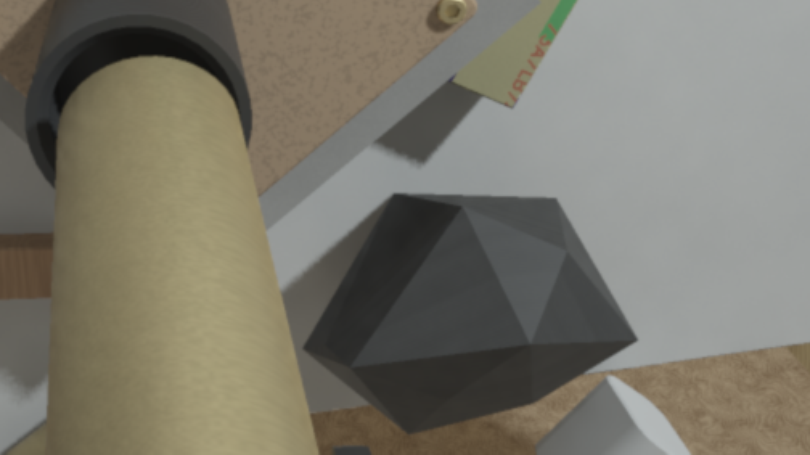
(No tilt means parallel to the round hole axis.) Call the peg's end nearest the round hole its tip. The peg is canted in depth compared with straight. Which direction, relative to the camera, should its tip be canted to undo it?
Away from the camera

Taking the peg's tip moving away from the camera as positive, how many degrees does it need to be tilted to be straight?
9°

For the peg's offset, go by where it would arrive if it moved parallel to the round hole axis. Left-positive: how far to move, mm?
2 mm

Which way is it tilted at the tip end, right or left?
left
